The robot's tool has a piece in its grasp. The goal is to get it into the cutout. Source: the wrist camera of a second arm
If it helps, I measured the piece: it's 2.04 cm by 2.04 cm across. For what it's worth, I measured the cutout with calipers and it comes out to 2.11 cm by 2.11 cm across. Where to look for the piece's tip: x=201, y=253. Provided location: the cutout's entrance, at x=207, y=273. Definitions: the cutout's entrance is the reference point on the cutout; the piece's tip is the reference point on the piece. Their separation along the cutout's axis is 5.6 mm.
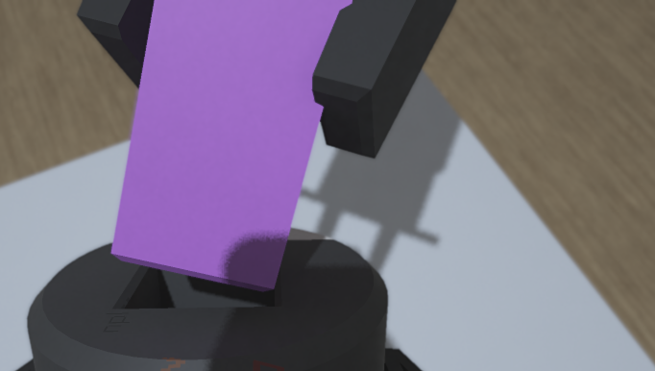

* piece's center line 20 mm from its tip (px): x=232, y=115
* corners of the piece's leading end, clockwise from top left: x=151, y=221, x=261, y=247, x=262, y=291, x=121, y=260
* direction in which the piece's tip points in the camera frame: [-0.25, 0.93, 0.26]
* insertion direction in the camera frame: [0.01, 0.95, 0.32]
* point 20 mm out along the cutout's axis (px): x=199, y=146
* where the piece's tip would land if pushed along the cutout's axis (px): x=203, y=288
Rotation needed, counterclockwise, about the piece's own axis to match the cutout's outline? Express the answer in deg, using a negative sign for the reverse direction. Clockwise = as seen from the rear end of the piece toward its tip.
-1
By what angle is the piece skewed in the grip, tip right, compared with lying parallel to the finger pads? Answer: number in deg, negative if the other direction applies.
0
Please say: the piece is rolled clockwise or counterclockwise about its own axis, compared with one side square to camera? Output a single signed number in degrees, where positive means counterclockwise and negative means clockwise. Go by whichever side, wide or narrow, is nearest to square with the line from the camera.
-2
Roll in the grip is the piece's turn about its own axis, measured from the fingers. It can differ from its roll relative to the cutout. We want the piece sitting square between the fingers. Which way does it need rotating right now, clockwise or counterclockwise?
It needs rotating clockwise, by 24°.
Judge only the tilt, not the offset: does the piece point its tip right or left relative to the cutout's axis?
left
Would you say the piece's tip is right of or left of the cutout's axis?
left
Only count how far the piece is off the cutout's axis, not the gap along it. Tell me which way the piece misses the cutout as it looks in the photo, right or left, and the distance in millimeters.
Left, 0.8 millimeters
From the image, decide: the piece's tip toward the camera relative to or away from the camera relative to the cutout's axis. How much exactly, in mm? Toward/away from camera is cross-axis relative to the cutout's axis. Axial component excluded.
toward, 5.4 mm
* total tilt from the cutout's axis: 15°
